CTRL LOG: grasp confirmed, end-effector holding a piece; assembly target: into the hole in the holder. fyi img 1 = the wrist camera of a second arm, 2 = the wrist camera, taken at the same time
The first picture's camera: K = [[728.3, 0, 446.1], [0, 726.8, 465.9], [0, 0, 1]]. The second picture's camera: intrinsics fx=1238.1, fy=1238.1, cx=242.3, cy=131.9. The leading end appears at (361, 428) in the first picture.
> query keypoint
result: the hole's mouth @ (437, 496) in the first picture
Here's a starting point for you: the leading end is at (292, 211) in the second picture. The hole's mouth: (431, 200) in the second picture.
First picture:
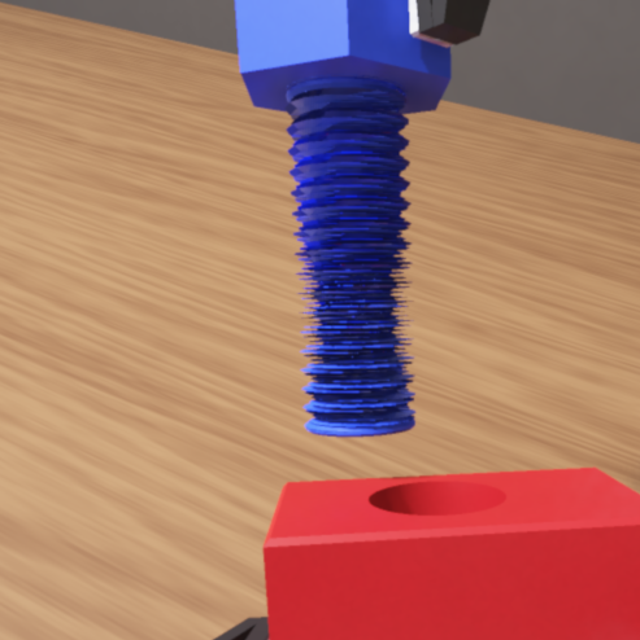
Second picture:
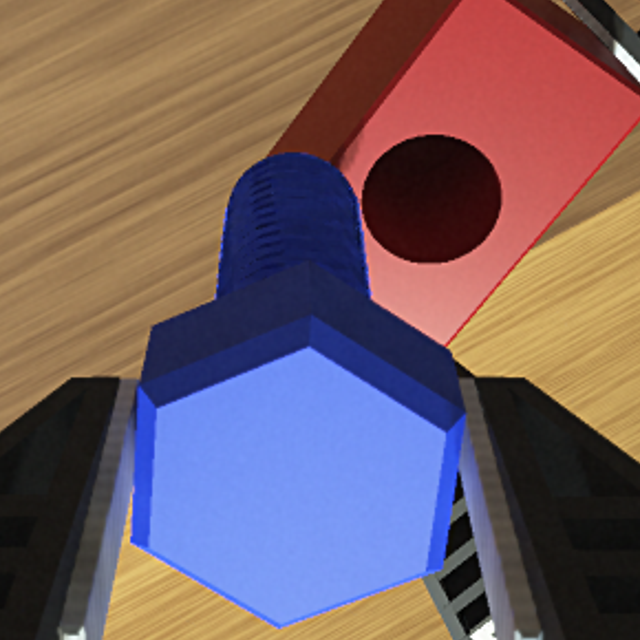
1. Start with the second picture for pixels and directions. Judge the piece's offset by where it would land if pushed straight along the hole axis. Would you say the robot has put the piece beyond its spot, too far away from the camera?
No

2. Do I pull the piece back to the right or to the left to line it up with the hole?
right

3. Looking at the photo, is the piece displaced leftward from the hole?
Yes

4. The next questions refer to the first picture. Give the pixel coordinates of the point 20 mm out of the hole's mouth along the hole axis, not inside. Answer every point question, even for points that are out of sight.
(434, 335)

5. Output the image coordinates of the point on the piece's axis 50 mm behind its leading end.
(344, 40)

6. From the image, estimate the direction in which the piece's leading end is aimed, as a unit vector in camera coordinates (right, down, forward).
[0.02, 0.98, 0.21]

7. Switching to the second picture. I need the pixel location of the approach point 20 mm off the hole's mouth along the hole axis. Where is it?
(451, 271)

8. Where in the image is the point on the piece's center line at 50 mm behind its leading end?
(293, 455)

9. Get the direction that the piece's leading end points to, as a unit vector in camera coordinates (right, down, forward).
[0.04, -0.33, 0.94]

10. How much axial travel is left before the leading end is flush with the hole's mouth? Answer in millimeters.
6.8 mm

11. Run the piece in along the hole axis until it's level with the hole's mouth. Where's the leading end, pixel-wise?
(292, 190)

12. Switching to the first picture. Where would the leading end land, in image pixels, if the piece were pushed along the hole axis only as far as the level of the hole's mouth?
(363, 475)

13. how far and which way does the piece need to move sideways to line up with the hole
9.8 mm right

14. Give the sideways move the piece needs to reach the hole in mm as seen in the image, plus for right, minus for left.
+9.8 mm

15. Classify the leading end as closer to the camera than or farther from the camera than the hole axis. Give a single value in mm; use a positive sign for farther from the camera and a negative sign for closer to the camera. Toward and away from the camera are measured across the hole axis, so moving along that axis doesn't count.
14.1

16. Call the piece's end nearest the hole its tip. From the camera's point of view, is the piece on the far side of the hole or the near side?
The far side
